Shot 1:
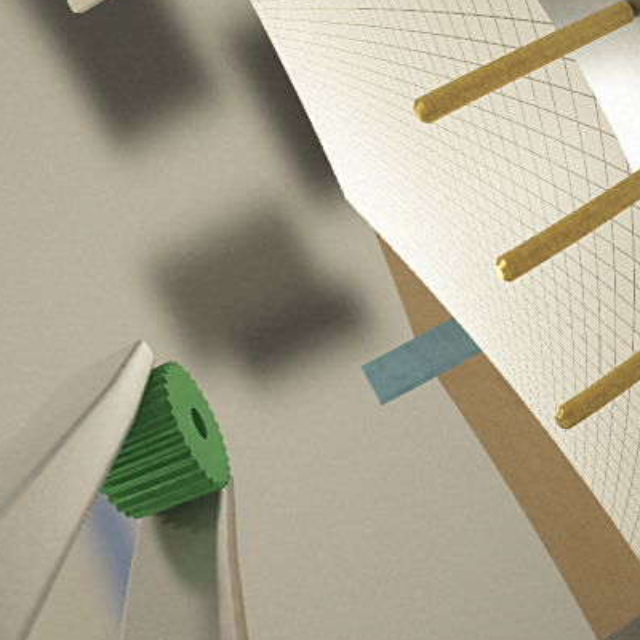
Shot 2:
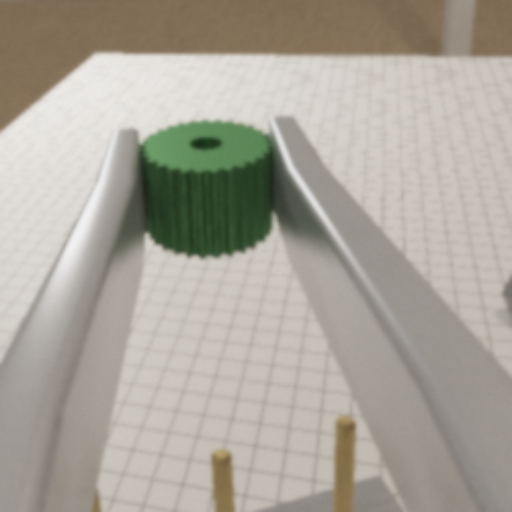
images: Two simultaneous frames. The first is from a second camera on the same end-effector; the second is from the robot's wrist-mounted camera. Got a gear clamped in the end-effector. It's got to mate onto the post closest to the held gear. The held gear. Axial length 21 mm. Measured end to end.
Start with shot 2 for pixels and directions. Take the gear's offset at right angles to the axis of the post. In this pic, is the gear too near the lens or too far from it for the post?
Too far
